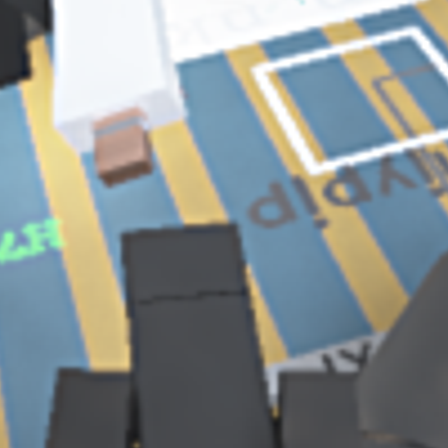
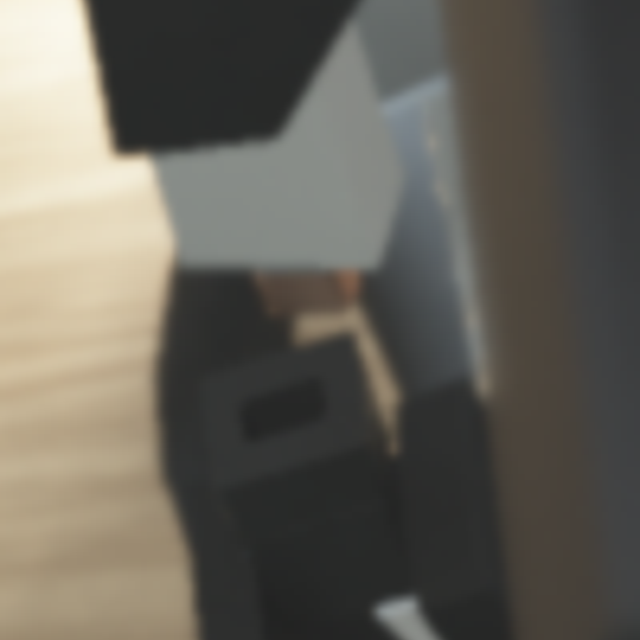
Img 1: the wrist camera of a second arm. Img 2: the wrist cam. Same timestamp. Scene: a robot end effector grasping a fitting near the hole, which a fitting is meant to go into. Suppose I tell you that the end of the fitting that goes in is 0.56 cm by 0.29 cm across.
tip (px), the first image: (125, 173)
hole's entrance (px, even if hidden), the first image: (179, 253)
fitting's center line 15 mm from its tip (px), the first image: (115, 63)
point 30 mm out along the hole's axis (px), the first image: (151, 43)
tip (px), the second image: (314, 296)
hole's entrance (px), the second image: (282, 410)
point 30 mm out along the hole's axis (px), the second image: (164, 123)
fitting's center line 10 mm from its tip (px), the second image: (278, 184)
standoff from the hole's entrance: 10 mm
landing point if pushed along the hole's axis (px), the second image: (345, 383)
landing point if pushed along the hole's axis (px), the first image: (133, 255)
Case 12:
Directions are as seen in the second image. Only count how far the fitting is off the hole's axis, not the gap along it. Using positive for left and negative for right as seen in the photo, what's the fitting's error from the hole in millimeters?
-4 mm
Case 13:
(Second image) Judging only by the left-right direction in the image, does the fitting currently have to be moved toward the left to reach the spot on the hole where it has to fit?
Yes
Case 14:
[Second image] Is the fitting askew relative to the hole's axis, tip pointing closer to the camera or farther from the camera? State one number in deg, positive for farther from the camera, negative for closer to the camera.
-5
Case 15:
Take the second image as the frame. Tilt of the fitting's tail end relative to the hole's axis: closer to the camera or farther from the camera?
farther
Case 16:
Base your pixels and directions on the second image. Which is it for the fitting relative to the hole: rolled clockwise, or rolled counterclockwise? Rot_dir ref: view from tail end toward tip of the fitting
clockwise
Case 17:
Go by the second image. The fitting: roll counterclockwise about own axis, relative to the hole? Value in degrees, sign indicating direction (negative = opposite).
-22
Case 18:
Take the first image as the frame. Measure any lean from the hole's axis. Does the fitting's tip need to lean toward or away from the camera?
It needs to lean toward the camera.
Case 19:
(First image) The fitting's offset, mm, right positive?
-4 mm
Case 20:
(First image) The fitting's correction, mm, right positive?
4 mm
